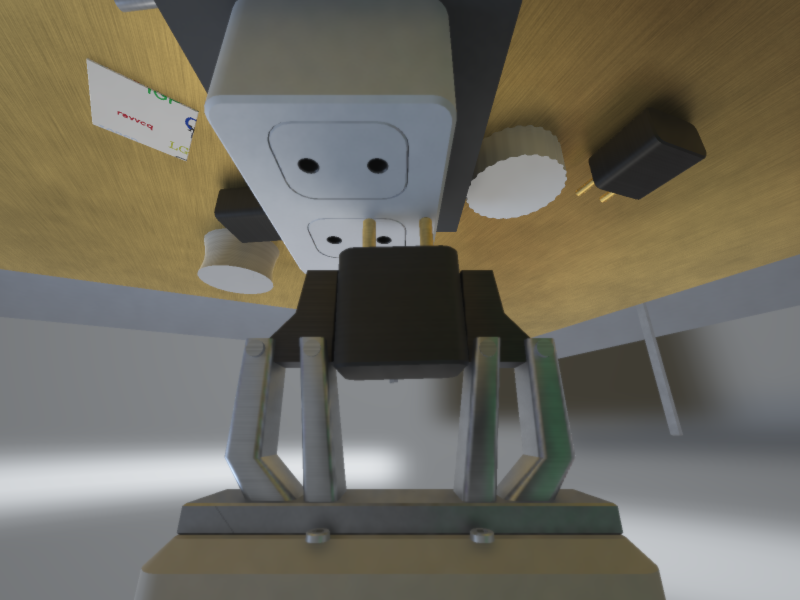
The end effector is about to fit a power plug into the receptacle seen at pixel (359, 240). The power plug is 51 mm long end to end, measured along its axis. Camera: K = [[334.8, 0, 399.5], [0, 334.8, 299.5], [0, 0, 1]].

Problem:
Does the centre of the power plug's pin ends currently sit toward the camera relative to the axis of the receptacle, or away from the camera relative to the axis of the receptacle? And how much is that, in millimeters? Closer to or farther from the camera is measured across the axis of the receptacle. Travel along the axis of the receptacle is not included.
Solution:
Toward, 16 mm
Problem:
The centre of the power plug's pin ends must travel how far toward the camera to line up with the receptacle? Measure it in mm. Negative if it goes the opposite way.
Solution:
-16
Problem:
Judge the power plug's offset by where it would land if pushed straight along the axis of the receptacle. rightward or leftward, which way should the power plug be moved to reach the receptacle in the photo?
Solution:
leftward
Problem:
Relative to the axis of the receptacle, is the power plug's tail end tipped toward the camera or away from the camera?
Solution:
Toward
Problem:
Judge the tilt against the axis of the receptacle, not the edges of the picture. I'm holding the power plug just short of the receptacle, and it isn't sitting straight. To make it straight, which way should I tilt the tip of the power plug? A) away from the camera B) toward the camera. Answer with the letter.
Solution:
B
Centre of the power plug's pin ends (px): [397, 220]
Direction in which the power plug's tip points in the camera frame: [-0.02, -0.92, 0.38]
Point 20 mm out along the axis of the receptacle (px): [356, 288]
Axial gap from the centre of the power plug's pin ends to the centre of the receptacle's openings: 1 mm
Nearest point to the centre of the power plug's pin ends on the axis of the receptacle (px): [359, 243]
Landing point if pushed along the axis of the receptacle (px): [397, 217]
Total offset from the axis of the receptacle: 21 mm
